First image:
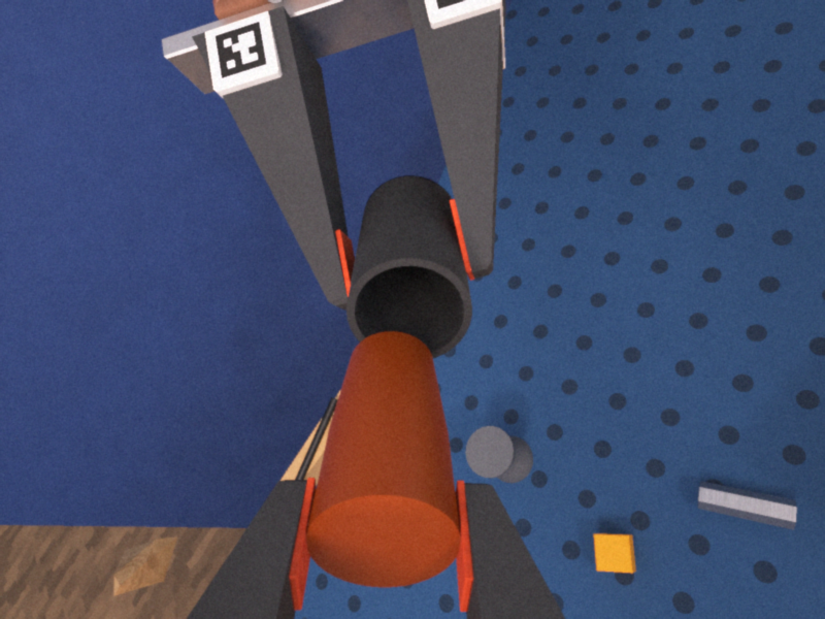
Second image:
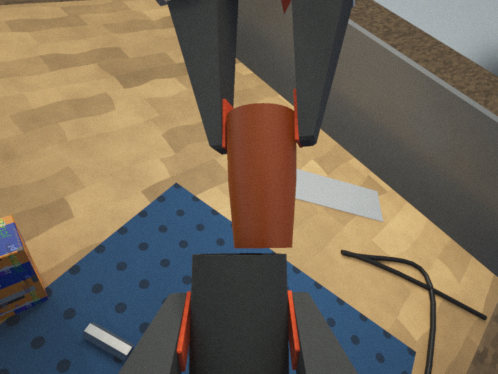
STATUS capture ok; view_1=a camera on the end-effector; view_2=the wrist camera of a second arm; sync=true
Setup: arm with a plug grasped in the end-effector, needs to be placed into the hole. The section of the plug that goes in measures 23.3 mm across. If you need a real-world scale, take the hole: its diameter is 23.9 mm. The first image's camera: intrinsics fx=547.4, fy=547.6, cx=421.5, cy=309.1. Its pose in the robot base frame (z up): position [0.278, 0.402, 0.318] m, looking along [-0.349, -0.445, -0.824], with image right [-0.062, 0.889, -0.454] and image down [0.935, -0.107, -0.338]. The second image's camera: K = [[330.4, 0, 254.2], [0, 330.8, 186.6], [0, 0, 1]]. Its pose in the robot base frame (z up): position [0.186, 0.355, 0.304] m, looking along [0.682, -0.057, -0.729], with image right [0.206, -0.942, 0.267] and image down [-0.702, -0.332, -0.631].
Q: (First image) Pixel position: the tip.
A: (392, 365)
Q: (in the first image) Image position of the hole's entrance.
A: (409, 313)
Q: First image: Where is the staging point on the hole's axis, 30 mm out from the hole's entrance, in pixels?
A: (408, 411)
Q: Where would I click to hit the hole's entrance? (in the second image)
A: (239, 254)
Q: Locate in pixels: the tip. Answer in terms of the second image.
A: (263, 247)
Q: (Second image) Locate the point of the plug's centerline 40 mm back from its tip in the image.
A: (261, 131)
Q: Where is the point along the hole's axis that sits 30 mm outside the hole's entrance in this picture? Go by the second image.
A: (240, 155)
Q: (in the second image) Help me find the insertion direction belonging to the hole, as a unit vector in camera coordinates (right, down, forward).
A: [0.00, 0.98, -0.18]
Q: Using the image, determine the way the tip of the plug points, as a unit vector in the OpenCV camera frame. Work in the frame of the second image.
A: [0.01, 0.98, -0.17]
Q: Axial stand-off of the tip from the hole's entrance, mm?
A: 1.7 mm
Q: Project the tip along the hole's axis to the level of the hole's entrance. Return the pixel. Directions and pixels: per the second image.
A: (263, 253)
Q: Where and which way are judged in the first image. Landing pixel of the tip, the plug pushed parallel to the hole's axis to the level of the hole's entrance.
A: (392, 360)
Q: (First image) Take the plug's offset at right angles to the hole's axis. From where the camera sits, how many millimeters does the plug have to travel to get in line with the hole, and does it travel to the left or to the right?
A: 3.5 mm, to the right
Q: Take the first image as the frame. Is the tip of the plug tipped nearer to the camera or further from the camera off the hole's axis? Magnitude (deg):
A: 0°
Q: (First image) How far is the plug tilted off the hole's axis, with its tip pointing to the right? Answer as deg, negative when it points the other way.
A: 0
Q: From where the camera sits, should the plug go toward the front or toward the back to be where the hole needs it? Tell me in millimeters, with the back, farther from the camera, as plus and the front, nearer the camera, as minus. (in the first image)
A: -13.2 mm
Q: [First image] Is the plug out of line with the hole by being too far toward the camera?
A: No
